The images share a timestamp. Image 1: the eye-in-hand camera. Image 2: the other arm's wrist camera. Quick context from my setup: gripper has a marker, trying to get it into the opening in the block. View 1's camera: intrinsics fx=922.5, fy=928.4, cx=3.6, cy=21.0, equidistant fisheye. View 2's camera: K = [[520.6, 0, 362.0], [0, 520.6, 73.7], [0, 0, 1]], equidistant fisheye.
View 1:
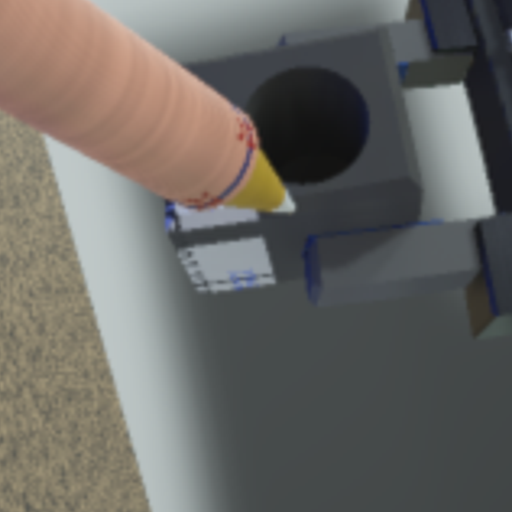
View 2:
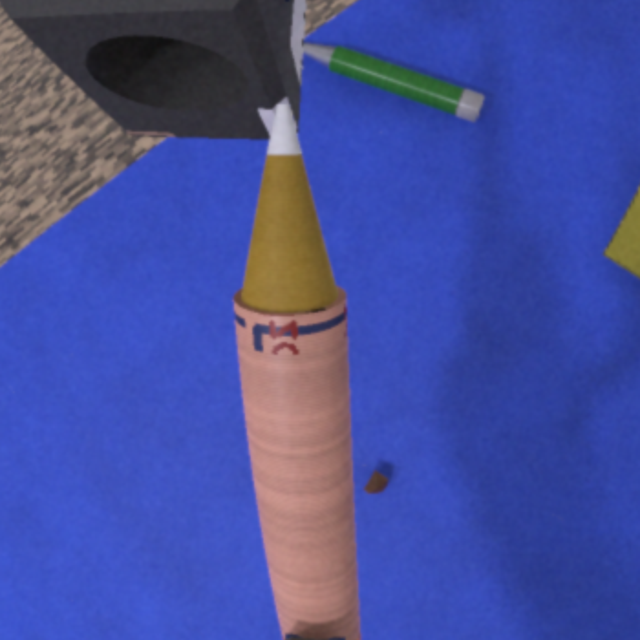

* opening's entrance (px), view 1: [305, 123]
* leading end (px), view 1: [290, 208]
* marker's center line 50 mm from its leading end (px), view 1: [139, 113]
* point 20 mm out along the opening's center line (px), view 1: [297, 72]
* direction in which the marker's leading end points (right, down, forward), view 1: [0.67, 0.42, 0.62]
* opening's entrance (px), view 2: [166, 78]
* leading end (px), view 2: [283, 104]
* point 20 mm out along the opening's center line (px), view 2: [147, 208]
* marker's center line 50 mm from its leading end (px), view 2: [296, 400]
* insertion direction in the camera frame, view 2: [0.00, -0.90, 0.45]
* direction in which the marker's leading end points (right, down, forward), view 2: [-0.02, -1.00, 0.08]
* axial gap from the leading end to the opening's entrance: 1.8 mm
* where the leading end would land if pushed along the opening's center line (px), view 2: [284, 93]
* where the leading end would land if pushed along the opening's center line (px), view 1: [290, 211]
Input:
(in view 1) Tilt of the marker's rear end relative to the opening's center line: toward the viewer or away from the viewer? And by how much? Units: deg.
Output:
toward, 1°
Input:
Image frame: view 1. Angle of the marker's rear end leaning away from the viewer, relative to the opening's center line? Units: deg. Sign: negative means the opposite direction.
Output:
-1
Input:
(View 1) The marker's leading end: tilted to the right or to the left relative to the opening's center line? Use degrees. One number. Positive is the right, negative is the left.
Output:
22
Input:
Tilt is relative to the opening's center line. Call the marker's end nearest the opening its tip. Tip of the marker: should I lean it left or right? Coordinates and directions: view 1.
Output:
Left.
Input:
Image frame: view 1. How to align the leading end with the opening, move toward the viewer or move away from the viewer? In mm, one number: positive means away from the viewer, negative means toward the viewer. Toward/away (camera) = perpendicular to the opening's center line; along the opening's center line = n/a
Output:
17.5
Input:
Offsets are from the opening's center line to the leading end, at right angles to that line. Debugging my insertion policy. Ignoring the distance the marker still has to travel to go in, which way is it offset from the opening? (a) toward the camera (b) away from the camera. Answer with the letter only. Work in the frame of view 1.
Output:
a
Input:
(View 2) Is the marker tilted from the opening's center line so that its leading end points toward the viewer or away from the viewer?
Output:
toward
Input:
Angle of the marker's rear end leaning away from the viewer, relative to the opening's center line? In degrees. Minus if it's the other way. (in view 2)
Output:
20
